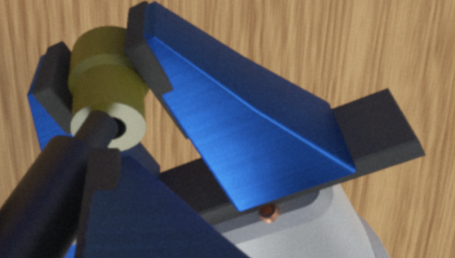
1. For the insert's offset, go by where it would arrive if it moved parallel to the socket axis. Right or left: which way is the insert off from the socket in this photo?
It's off to the left.
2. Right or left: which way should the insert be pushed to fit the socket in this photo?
It should be pushed to the right.
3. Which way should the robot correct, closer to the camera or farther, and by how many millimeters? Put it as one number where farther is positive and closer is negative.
+4.2 mm
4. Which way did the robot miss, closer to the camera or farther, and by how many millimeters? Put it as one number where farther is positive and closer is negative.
-4.2 mm
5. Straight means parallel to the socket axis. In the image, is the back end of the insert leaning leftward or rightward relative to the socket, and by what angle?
Leftward, 26°
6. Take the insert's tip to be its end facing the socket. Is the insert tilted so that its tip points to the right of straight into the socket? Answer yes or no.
yes
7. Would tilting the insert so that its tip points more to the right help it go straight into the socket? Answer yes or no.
no
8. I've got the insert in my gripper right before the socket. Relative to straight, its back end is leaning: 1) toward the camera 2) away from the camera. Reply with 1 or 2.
2
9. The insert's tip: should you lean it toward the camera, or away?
away
